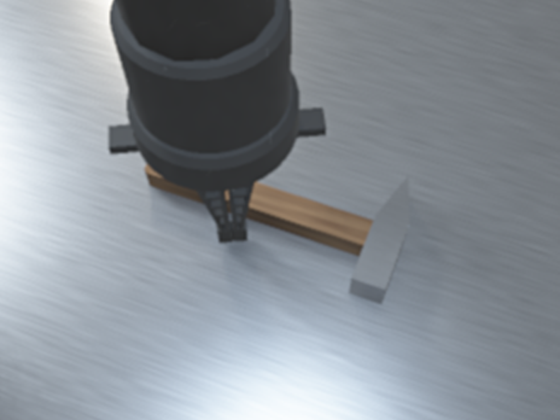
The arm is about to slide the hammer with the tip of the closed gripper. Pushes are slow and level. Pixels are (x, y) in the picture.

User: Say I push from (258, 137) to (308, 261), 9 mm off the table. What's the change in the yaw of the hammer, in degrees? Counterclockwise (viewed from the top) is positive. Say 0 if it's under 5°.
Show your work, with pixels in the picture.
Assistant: In the picture, it goes mostly down.
The center of mass is at (369, 241).
The push's line passes left of the center of mass.
Pushing down, left of the center of mass, turns it counterclockwise.
Answer: 46
